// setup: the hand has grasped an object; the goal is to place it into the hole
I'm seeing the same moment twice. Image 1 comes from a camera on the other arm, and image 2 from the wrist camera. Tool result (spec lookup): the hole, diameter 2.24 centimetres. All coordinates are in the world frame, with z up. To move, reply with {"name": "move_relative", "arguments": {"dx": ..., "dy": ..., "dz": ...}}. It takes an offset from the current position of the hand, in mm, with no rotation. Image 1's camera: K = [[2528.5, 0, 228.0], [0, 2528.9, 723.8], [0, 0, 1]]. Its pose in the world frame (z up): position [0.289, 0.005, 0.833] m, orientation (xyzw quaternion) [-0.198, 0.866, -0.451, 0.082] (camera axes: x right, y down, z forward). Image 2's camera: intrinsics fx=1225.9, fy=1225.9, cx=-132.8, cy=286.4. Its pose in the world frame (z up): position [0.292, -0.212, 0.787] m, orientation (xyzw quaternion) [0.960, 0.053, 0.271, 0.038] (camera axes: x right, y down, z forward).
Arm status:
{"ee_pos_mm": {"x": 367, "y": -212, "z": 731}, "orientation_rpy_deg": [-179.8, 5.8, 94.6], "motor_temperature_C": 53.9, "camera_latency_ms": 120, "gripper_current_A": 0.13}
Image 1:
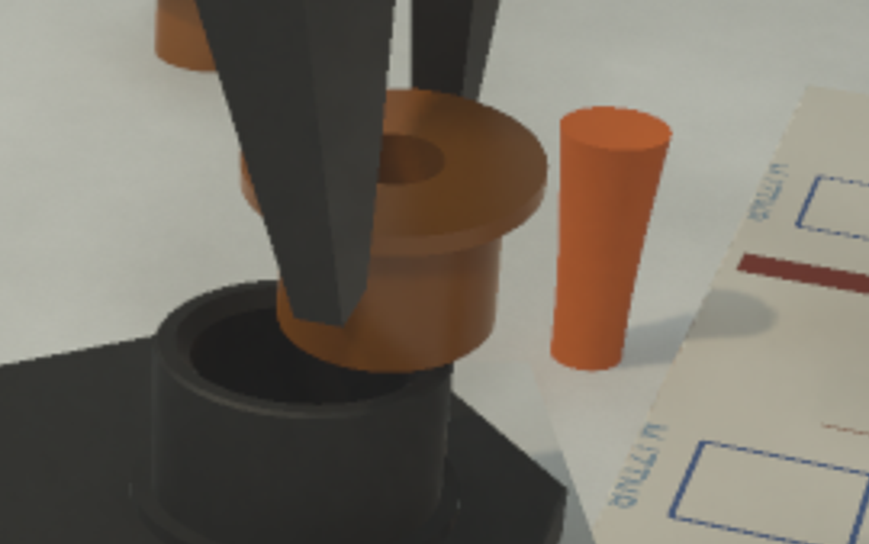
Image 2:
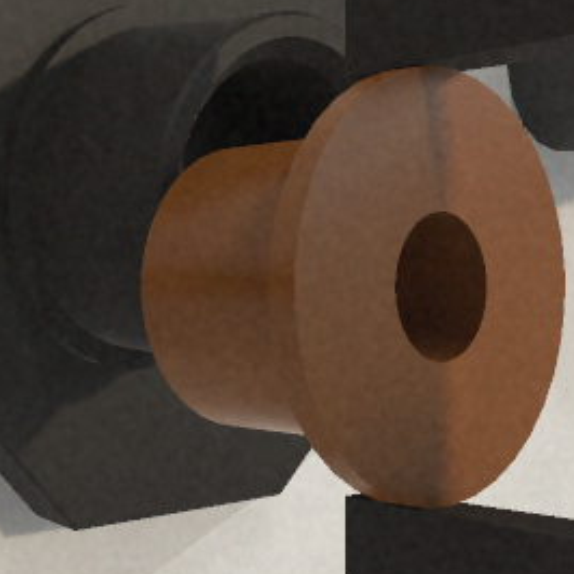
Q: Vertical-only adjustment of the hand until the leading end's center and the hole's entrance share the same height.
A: {"name": "move_relative", "arguments": {"dx": 0, "dy": 0, "dz": -1}}
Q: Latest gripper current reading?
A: 0.13 A
